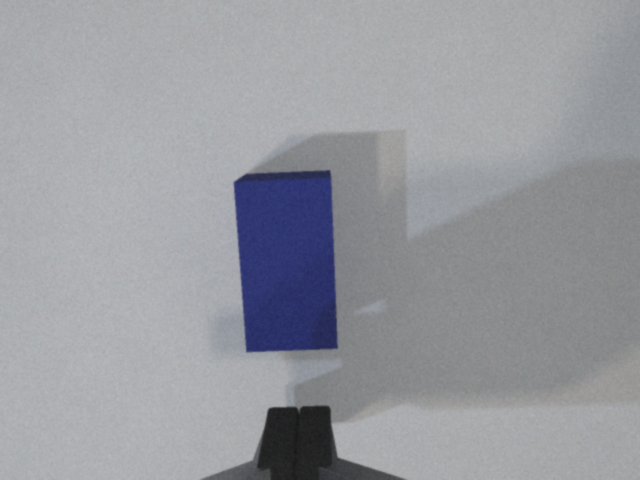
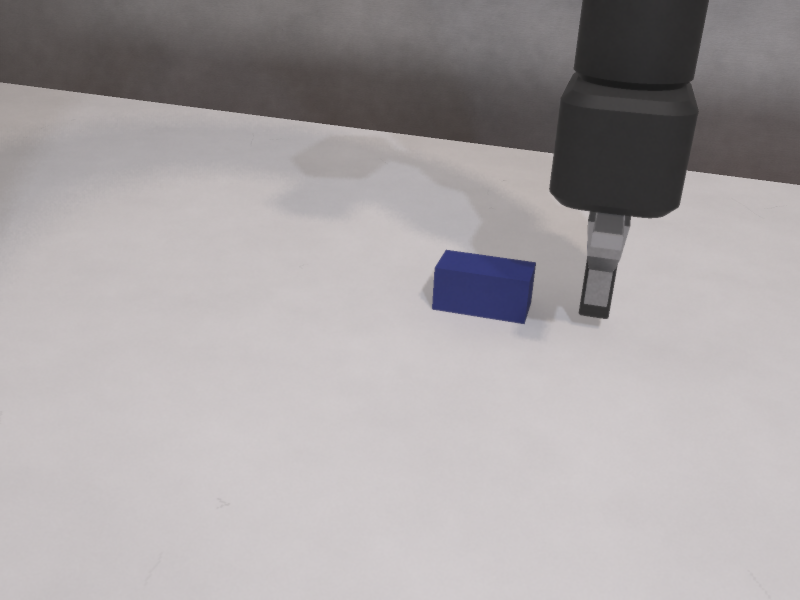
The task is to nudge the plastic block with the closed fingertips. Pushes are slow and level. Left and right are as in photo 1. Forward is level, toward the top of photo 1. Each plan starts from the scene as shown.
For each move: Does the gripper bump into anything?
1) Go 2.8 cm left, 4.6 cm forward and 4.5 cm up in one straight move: No.
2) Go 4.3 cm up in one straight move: No.
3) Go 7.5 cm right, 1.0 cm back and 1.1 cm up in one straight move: No.
